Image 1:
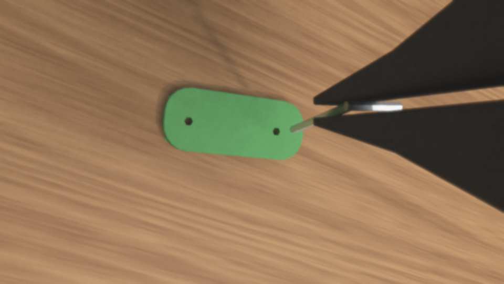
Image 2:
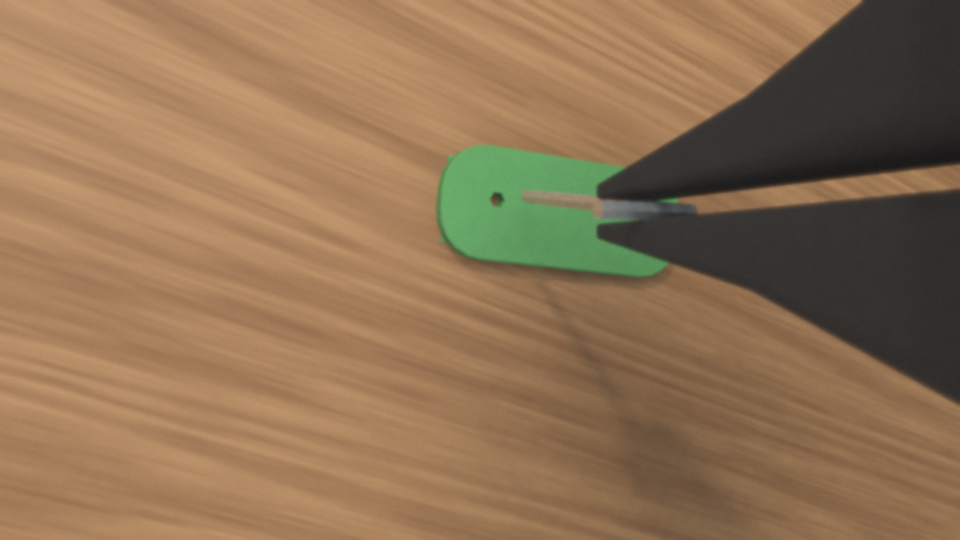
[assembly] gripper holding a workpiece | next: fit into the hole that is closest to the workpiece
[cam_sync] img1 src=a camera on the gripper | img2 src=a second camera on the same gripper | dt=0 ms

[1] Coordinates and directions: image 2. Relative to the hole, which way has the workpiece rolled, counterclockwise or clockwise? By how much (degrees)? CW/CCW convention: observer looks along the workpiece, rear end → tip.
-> counterclockwise, 5.5°

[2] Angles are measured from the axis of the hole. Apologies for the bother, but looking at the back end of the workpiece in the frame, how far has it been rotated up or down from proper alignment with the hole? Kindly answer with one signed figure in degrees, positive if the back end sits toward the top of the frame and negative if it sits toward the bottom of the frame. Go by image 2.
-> -8.2°

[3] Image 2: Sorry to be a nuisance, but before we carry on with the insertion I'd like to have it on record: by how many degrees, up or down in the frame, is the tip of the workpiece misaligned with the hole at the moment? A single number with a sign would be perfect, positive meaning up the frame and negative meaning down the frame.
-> +8.2°

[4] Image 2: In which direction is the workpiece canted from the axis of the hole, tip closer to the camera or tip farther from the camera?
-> closer

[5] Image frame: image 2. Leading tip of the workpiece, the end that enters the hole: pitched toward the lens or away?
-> Toward the lens

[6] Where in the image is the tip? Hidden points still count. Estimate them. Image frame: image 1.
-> (292, 129)

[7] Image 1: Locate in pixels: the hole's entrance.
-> (276, 131)

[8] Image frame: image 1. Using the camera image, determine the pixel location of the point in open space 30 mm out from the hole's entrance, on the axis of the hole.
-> (307, 130)

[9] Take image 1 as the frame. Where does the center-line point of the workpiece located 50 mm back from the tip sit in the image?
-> (344, 108)

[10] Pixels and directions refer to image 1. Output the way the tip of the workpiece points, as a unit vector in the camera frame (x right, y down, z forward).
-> [-0.28, 0.12, 0.95]

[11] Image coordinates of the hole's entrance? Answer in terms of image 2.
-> (497, 199)

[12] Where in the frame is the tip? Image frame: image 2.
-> (526, 196)

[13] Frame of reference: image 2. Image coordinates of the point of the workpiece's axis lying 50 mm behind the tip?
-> (668, 210)

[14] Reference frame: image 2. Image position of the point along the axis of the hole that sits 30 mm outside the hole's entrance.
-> (552, 189)

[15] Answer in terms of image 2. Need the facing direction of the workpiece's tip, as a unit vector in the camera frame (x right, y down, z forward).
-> [-0.48, -0.12, 0.87]

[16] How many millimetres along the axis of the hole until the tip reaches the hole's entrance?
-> 16.8 mm

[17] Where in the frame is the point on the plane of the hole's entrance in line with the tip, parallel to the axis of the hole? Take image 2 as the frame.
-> (497, 201)

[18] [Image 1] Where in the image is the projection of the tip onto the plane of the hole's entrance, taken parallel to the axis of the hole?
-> (276, 130)

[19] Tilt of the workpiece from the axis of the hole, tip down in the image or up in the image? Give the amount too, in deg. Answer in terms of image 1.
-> down, 7.4°

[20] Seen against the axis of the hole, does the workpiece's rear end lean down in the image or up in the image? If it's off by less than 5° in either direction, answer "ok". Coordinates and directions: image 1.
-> up

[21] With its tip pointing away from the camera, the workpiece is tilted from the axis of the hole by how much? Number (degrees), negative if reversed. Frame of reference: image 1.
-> 6.0

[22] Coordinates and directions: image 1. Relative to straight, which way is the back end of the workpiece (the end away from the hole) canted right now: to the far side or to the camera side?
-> Camera side
